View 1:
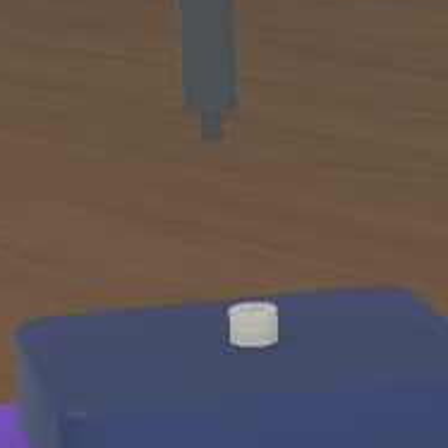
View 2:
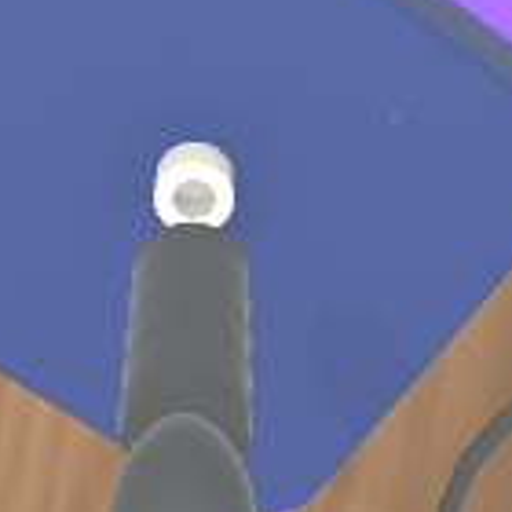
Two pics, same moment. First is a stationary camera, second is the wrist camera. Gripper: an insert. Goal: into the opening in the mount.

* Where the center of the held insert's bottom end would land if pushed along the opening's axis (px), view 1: [217, 301]
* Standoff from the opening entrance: 29.9 mm
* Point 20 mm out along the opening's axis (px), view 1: [249, 199]

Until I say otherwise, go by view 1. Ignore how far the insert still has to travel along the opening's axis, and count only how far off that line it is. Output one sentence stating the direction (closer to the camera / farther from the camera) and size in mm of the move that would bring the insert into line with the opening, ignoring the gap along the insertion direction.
Move it 6.0 mm closer to the camera.

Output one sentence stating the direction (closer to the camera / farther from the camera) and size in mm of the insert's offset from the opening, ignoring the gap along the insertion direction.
The insert is 6.0 mm farther from the camera.
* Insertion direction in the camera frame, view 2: [0.00, -0.46, 0.89]
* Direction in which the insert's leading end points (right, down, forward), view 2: [0.00, -0.45, 0.90]

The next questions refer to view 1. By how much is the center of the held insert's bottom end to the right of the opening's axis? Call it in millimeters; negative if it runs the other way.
-6.2

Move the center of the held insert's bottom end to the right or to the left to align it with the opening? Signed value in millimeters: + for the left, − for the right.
-6.2
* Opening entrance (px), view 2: [193, 199]
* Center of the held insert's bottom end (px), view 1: [212, 138]
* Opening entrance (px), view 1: [253, 308]
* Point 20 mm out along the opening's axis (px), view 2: [191, 282]
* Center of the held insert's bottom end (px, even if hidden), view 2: [191, 247]

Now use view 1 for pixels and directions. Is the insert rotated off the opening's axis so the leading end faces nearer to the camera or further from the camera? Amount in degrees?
0°
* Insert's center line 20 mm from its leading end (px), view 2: [187, 351]
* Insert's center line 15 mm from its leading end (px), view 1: [208, 54]
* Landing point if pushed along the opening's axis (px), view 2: [196, 125]
